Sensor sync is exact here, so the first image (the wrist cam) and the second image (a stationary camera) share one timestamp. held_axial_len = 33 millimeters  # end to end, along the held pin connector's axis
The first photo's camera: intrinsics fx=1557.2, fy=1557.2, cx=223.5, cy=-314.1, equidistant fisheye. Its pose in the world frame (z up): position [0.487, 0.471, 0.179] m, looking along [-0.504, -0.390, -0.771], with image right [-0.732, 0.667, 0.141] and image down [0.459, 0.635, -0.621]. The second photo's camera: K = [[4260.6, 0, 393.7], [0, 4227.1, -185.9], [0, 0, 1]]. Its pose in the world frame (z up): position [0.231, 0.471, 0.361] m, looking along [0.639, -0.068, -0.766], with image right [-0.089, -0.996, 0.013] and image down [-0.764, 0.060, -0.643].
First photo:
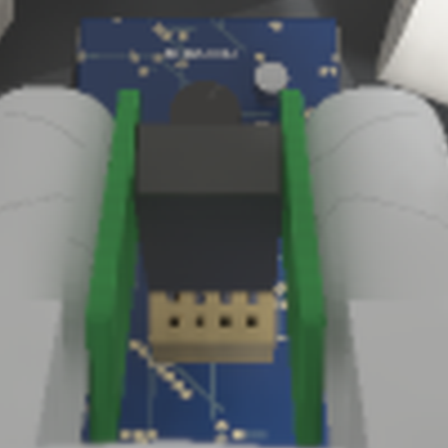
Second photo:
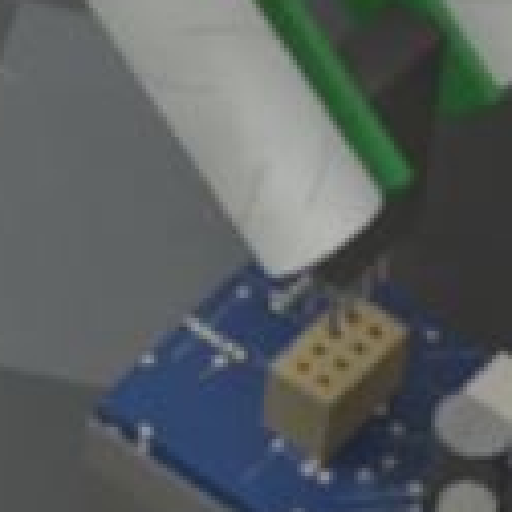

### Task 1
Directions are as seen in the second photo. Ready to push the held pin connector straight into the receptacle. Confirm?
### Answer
Yes. It's lined up and straight, so push it straight in.
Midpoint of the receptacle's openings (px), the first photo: x=212, y=308
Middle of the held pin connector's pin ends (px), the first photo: x=212, y=287
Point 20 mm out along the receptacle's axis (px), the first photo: x=211, y=246
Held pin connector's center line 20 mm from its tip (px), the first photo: x=210, y=217
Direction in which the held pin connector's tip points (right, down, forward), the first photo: [0.00, 0.63, 0.78]
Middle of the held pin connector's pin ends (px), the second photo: x=346, y=295
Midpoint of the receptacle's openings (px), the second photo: x=339, y=347
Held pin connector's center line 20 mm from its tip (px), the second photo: x=367, y=149
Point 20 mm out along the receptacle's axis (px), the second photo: x=359, y=205
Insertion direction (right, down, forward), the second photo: [-0.10, 0.72, 0.69]
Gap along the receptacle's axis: 8 mm
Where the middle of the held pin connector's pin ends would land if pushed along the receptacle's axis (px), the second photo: x=339, y=348
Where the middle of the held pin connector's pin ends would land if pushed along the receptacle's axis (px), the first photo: x=213, y=308
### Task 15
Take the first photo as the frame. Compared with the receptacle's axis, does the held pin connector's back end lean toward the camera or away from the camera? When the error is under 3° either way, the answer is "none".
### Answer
none
